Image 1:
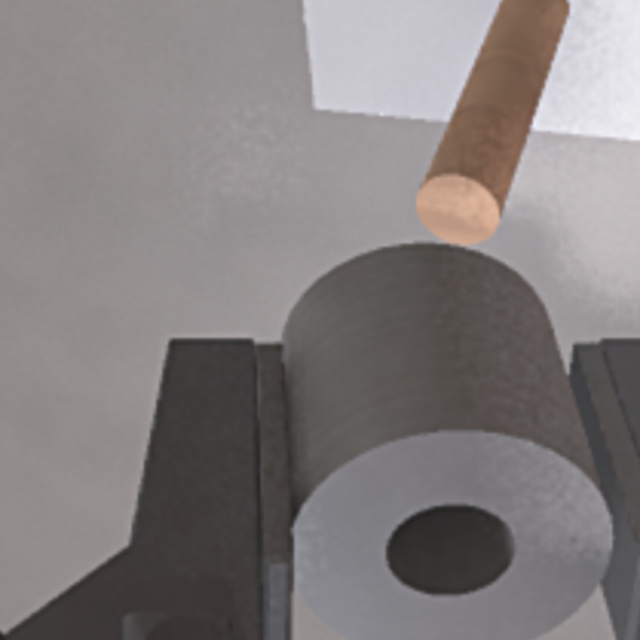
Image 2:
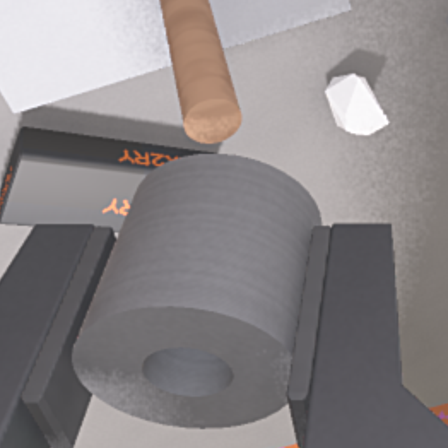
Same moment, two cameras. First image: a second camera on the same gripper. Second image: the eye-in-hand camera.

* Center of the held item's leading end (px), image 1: (415, 350)
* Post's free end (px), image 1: (457, 210)
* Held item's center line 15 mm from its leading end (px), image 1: (439, 487)
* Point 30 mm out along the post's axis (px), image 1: (372, 430)
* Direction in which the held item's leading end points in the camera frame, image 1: [0.00, -0.44, 0.90]
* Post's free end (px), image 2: (213, 121)
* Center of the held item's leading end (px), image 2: (229, 218)
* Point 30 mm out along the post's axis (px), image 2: (251, 280)
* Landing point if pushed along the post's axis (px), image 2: (206, 121)
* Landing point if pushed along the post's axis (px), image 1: (466, 214)
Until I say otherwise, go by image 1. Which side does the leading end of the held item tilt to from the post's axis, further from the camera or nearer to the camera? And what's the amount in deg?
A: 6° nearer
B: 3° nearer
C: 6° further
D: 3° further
C
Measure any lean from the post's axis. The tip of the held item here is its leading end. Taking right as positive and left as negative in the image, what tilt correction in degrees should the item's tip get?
20°
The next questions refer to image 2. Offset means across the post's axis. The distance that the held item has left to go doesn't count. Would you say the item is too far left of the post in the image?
Yes
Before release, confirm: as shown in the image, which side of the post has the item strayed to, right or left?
Left
